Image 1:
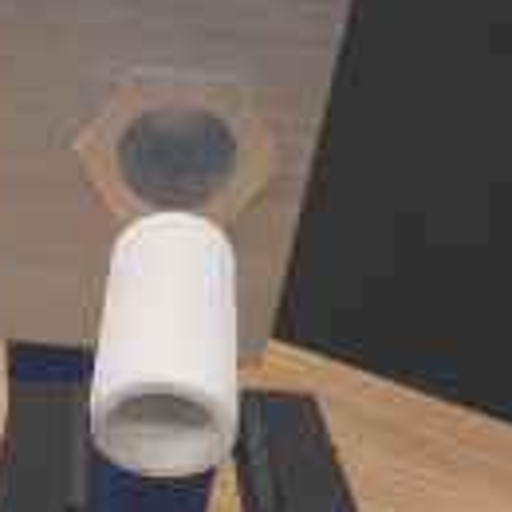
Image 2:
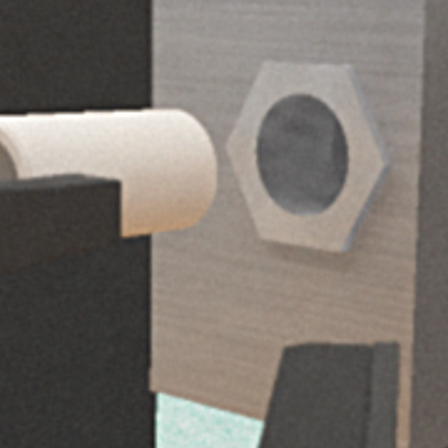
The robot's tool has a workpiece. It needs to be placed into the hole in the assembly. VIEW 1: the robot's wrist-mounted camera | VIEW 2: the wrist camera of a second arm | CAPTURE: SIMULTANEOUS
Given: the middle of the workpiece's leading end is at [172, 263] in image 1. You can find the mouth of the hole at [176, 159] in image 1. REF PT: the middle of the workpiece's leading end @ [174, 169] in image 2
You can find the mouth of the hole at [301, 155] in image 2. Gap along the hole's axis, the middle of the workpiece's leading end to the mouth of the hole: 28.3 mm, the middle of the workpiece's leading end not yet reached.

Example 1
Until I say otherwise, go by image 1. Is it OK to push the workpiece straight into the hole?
Yes. It's lined up and straight, so push it straight in.
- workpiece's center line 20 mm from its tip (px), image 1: [165, 361]
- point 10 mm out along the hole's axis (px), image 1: [174, 191]
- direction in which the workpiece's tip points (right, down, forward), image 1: [0.13, -0.64, 0.76]
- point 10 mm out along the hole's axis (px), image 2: [258, 159]
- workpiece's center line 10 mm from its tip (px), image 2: [121, 174]
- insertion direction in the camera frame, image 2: [0.58, -0.10, 0.81]
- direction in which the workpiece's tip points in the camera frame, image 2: [0.58, -0.10, 0.81]
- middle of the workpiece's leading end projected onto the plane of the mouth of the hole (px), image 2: [303, 157]
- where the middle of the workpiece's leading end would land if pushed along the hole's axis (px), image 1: [179, 161]
